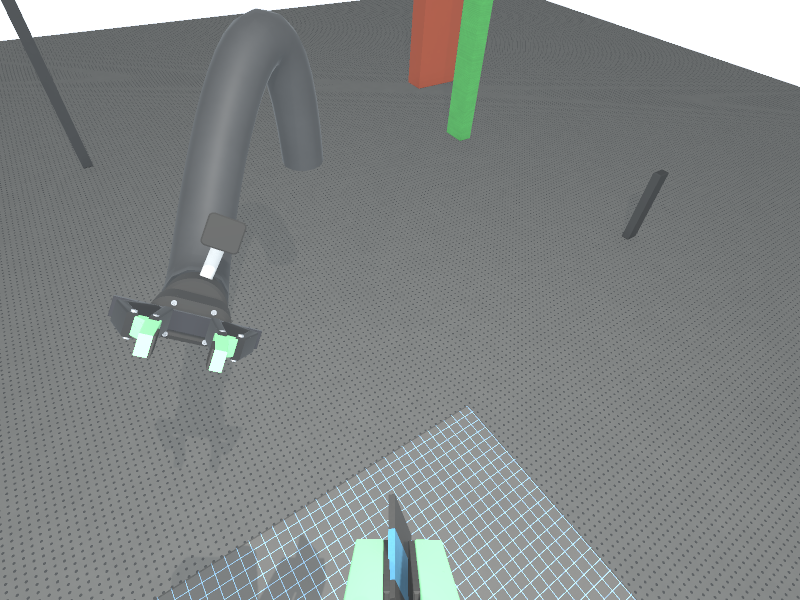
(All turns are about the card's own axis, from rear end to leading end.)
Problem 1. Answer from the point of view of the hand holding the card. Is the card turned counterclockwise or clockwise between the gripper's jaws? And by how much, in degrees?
Counterclockwise, 16°

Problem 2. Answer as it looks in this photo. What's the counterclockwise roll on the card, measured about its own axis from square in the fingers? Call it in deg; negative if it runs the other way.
+16

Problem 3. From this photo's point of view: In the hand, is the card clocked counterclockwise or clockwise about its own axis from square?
Counterclockwise
